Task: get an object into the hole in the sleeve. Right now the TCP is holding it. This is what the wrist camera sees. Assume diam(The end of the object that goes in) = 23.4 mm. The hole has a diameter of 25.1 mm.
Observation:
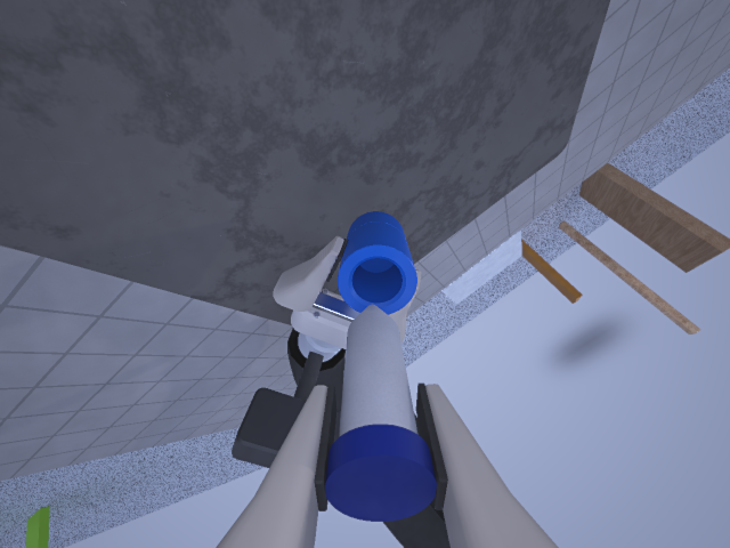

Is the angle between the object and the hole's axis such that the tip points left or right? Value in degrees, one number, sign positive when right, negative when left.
-1
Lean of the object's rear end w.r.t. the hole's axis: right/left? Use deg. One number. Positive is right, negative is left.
1
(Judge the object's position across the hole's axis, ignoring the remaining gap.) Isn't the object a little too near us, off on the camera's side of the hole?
No
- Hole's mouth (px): x=377, y=283
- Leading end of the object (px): x=372, y=309
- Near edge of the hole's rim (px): x=377, y=259
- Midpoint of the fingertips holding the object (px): x=376, y=396
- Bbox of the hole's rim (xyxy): [351, 259, 402, 304]
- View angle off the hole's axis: 27°
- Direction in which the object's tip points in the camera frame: [0.00, -0.42, 0.91]
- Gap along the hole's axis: 0 mm
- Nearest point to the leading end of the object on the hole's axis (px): x=377, y=283
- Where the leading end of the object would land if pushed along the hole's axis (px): x=372, y=309
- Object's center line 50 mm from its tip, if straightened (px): x=372, y=384
